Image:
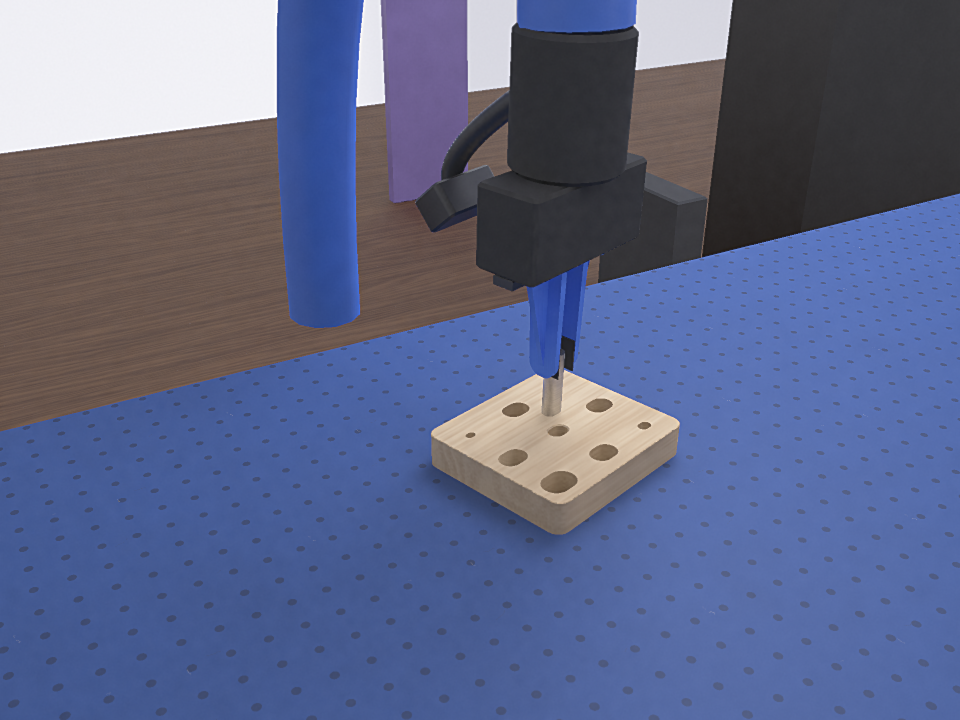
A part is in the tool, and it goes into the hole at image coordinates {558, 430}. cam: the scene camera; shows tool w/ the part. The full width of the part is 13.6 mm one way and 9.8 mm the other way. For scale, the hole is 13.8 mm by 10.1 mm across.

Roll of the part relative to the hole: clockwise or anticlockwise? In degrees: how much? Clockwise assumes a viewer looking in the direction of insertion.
Clockwise, 4 deg
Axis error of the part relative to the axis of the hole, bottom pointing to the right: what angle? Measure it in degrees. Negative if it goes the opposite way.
-1
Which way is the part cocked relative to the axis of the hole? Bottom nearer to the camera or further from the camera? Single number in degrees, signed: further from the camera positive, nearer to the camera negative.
5
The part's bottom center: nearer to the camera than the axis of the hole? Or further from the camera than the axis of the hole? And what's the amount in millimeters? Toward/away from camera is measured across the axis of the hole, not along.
Further, 21.5 mm
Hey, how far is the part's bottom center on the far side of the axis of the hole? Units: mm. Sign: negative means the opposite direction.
21.5
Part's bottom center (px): (551, 410)
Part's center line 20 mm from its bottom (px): (552, 384)
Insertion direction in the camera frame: [0.00, 0.88, 0.48]
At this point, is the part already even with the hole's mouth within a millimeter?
Yes
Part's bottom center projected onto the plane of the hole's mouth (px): (551, 411)
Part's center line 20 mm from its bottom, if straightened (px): (552, 383)
